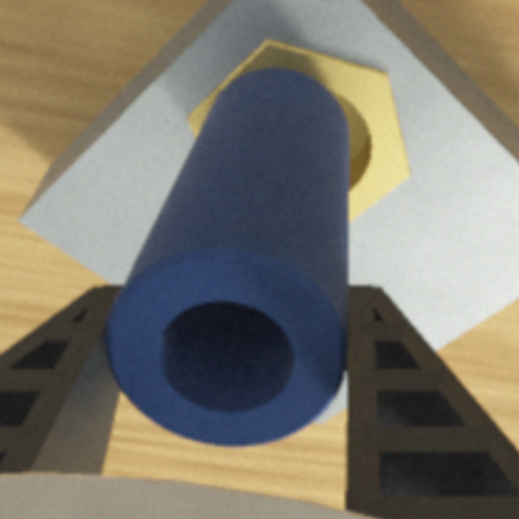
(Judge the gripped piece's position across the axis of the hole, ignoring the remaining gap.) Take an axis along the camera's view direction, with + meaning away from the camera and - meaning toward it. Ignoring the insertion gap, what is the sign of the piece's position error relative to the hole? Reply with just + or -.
-

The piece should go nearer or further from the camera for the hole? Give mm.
Further, 3.1 mm.

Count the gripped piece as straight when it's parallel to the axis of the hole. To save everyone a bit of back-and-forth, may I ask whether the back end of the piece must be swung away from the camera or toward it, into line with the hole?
Away

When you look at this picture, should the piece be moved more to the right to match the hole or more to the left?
right
